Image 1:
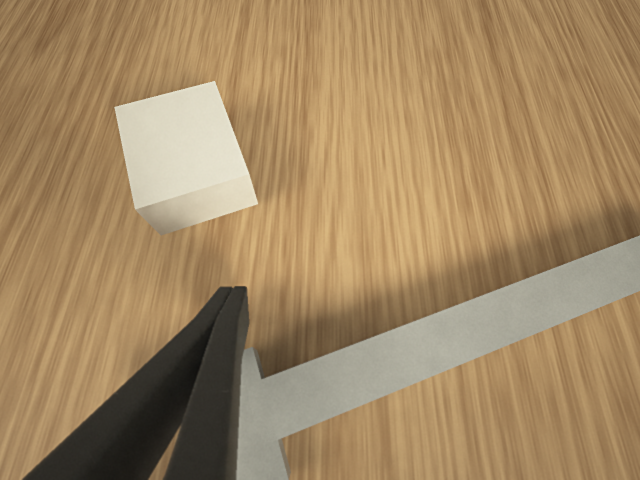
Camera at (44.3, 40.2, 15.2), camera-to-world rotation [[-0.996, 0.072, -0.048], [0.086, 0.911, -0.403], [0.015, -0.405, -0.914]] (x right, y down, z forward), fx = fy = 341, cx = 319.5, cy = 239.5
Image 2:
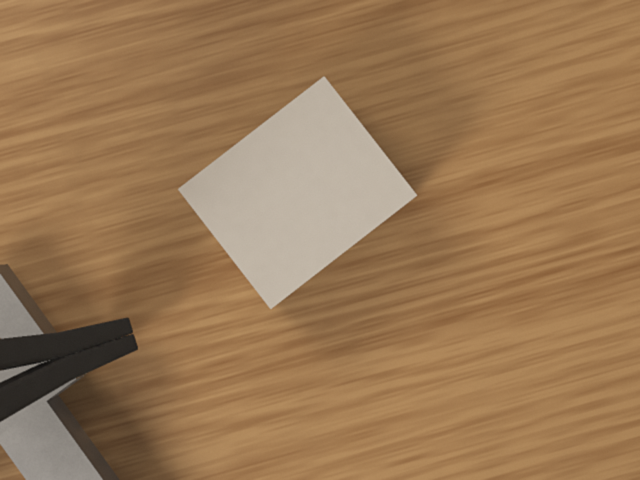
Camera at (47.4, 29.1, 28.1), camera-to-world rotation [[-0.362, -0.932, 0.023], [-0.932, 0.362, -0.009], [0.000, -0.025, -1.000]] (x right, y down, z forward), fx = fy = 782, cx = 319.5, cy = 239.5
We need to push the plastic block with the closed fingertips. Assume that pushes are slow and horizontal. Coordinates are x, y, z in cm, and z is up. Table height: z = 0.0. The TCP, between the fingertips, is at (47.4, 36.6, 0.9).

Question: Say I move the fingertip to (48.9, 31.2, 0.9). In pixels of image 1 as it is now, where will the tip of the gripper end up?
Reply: (203, 196)

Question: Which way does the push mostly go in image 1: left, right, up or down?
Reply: up

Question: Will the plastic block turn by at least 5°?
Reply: No

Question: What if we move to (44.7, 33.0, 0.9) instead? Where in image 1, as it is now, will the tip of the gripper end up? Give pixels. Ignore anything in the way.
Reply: (292, 224)
